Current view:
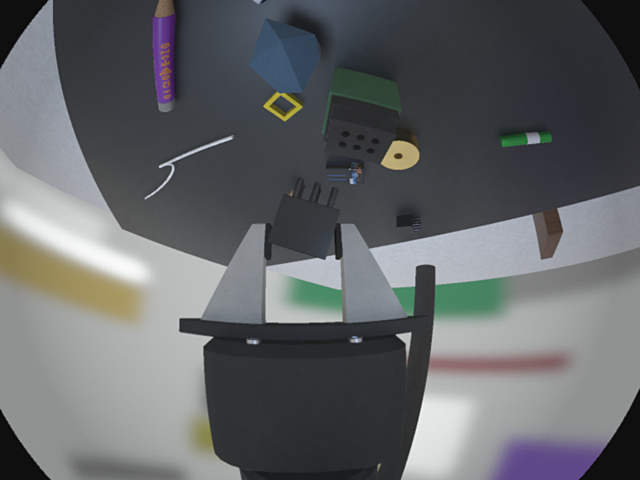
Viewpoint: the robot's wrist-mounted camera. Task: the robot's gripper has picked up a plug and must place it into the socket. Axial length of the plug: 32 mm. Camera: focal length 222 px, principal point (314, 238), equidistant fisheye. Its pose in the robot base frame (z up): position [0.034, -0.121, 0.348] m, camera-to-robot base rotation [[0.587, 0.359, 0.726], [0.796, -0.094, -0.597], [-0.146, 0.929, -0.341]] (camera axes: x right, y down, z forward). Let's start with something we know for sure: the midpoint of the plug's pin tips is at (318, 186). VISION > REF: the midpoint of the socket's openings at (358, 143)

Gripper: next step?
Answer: Tilt the plug's rear end 9 degrees right and 15 degrees towards the camera, pivoting on its tip. Twist it 3 degrees clockwise, as seen from its rear end. Move the plug 17.4 mm right and 1.0 mm towards the camera. Then slide it straight in.
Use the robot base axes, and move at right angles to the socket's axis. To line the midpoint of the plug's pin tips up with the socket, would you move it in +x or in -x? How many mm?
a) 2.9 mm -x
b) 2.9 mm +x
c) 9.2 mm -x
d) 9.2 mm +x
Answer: d
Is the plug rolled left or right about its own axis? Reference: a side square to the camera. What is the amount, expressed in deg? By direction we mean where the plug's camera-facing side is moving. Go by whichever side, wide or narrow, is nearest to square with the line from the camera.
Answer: left, 5 degrees
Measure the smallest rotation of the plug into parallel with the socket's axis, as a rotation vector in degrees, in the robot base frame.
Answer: [-16, -6, 0]
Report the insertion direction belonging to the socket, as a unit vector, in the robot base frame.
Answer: [0.00, 0.00, -1.00]
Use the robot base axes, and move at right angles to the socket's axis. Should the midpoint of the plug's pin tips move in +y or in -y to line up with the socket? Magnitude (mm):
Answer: +y, 14.8 mm
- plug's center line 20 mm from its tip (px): (305, 227)
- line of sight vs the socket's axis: 44 degrees
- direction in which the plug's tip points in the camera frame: [0.29, -0.95, 0.08]
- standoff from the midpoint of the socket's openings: 30.6 mm
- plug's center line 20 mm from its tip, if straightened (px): (311, 225)
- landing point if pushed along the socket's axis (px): (326, 140)
